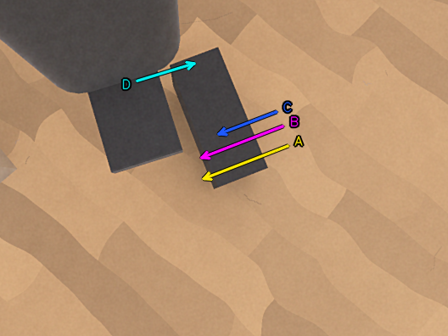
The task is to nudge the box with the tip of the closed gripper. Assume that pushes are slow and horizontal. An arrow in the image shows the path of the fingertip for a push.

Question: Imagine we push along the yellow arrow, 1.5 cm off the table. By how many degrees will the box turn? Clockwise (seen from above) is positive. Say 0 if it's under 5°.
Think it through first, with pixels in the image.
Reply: The push goes from (287, 145) to (203, 178).
In the image, it goes mostly left.
The center of mass is at (215, 122).
The push's line passes below the center of mass.
Pushing left, below the center of mass, turns it clockwise.
Answer: 47
